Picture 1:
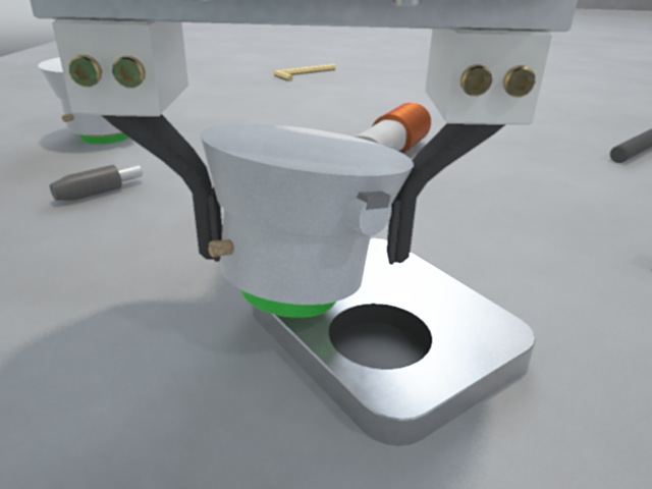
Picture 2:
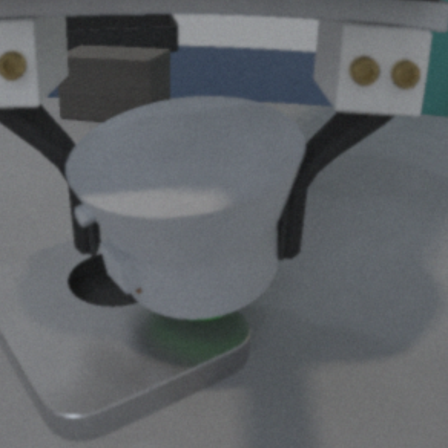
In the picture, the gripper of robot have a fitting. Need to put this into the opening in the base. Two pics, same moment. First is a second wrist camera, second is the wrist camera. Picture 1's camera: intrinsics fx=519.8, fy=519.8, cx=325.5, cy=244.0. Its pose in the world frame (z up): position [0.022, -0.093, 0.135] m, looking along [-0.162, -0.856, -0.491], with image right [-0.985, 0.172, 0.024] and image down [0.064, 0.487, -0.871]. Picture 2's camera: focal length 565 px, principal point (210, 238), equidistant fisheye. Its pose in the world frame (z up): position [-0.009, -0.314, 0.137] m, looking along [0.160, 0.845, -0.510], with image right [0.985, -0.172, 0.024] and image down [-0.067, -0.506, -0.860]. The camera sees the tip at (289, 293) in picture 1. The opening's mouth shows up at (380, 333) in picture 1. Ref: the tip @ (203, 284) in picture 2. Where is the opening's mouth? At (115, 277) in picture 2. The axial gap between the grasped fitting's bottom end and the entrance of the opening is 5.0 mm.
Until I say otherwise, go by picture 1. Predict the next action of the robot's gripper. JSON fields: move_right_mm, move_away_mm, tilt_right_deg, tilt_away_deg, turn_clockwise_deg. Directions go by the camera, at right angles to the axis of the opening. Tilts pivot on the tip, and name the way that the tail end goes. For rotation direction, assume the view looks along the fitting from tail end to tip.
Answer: {"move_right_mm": 23.4, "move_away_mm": -8.4, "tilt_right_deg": -7, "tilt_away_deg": -8, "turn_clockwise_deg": 0}
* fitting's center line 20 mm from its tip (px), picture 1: (298, 220)
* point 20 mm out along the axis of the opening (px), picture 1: (387, 264)
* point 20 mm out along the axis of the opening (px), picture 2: (110, 210)
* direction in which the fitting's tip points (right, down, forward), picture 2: [0.10, 0.78, 0.62]
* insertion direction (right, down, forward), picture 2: [-0.02, 0.86, 0.51]
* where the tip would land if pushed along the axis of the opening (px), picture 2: (203, 300)
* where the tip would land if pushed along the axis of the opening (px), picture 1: (289, 309)
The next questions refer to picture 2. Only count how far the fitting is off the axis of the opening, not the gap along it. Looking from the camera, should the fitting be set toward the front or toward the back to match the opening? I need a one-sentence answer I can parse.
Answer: It should be set toward the back.
